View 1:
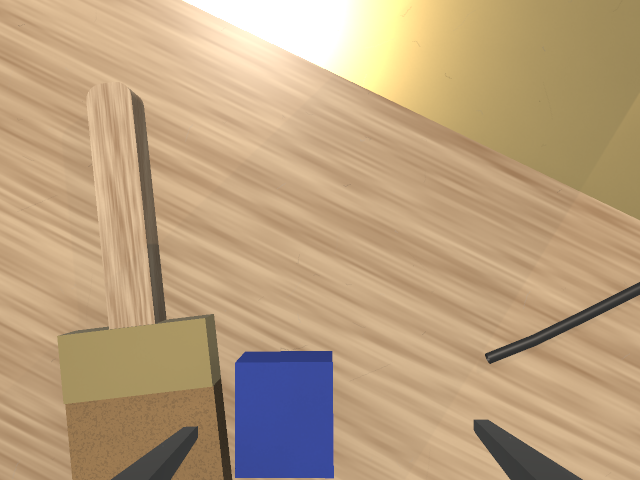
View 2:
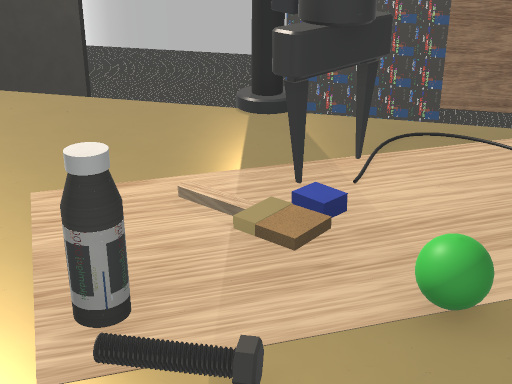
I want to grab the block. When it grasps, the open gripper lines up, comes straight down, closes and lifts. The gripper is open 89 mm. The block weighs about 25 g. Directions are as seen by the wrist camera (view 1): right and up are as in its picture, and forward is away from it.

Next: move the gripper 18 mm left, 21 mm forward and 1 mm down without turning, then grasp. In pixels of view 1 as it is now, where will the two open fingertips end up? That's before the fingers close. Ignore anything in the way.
(164, 410) and (404, 404)

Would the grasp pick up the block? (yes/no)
yes
